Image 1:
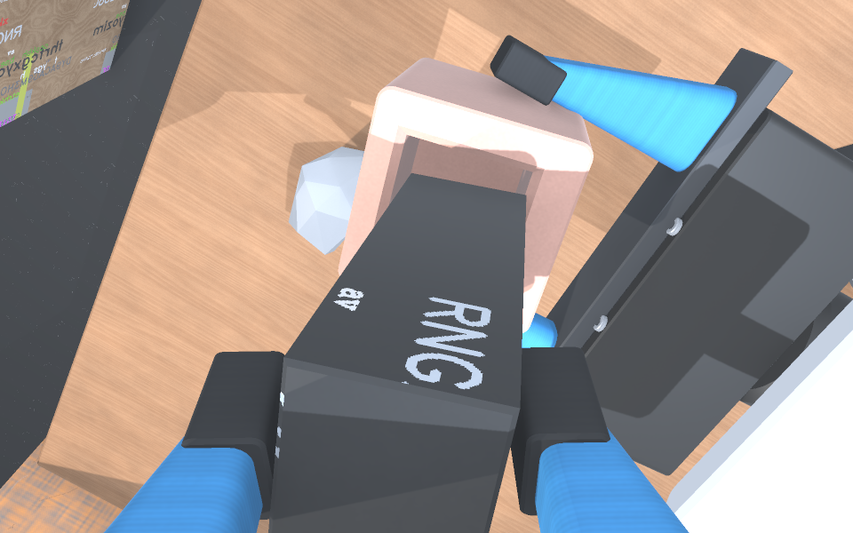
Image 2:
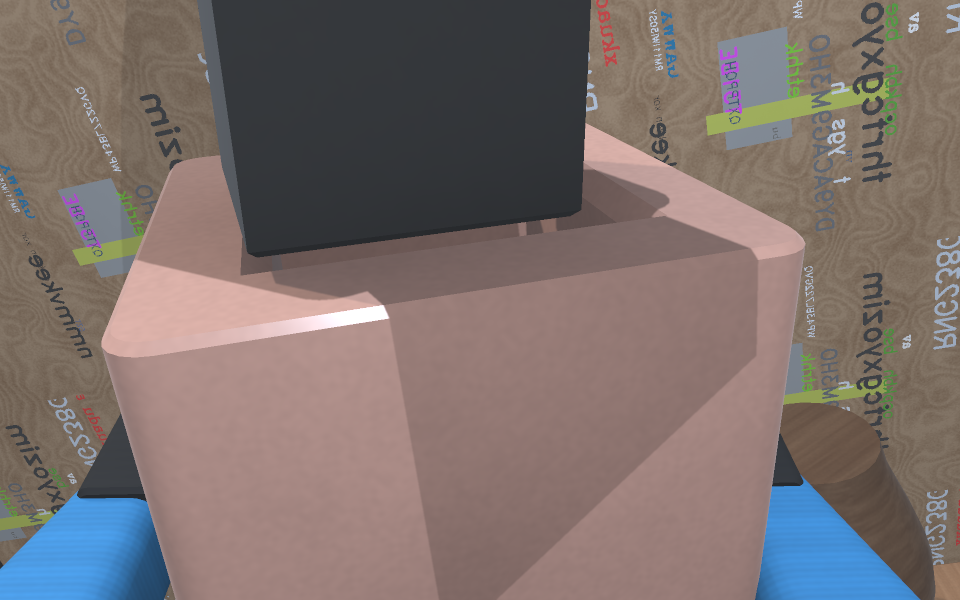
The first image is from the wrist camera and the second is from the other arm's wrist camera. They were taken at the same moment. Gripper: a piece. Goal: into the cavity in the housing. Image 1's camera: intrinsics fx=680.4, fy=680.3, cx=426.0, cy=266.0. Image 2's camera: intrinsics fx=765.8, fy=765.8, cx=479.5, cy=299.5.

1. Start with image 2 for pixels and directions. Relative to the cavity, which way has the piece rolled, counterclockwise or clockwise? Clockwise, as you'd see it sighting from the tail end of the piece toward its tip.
counterclockwise

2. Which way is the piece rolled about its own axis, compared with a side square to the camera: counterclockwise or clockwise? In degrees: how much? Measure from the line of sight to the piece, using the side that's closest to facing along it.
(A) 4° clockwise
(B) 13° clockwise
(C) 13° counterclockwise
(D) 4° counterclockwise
C

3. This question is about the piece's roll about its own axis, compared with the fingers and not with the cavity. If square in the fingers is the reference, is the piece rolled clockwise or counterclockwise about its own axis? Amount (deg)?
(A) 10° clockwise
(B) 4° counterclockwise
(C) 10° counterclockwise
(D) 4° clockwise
A

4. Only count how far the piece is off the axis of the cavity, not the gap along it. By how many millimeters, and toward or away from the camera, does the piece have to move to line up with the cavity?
3.7 mm away from the camera.

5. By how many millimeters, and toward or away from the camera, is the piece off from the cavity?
3.7 mm toward the camera.

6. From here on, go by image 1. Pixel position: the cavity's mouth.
(450, 215)

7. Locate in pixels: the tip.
(458, 237)

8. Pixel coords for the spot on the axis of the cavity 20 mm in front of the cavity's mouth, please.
(439, 248)

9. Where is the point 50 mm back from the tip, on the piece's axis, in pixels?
(427, 337)

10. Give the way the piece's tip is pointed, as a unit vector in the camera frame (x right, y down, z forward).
[0.14, -0.36, 0.92]

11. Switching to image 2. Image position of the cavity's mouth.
(424, 185)

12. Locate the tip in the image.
(383, 193)

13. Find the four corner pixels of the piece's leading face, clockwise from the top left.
(230, 174), (466, 151), (570, 216), (257, 257)

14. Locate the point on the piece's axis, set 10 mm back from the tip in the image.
(376, 77)

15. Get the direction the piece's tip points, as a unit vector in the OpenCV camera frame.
[0.01, 0.91, 0.41]

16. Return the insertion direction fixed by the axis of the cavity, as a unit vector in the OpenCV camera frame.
[0.05, 0.91, 0.42]

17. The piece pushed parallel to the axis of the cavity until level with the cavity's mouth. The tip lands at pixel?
(384, 200)

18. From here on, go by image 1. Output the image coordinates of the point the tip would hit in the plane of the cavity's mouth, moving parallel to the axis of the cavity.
(459, 236)
